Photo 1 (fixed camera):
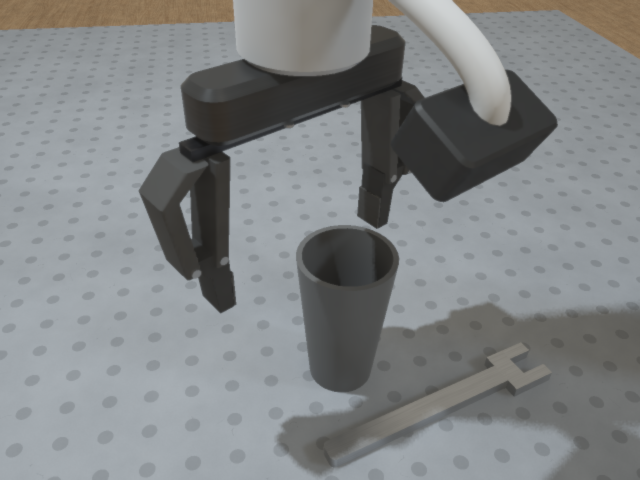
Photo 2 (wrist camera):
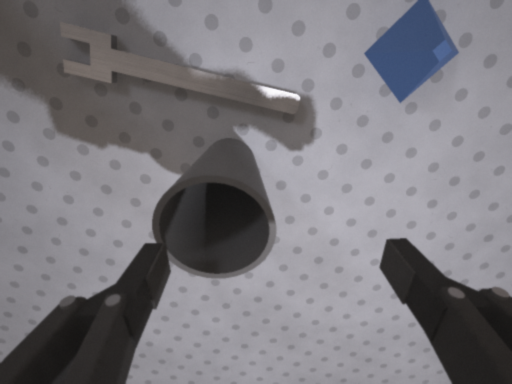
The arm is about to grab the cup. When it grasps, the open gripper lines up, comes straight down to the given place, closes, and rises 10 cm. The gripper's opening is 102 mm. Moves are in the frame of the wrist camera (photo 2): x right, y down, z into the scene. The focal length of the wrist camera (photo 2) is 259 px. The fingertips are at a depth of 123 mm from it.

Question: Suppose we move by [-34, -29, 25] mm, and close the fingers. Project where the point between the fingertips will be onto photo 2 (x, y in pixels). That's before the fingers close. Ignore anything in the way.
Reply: [212, 193]

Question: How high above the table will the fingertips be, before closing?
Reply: 78 mm

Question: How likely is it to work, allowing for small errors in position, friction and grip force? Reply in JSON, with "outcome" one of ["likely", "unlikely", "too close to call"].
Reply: {"outcome": "likely"}

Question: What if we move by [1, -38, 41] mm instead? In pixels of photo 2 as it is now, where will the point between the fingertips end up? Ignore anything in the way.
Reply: [272, 180]

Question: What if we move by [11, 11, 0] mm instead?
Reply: [298, 277]

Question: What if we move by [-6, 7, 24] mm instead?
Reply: [261, 257]

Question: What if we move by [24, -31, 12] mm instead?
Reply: [319, 189]

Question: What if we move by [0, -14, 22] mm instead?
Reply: [273, 220]

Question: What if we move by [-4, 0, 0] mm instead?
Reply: [267, 255]

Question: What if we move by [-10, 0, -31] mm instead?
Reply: [253, 276]

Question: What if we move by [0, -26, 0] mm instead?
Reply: [275, 199]
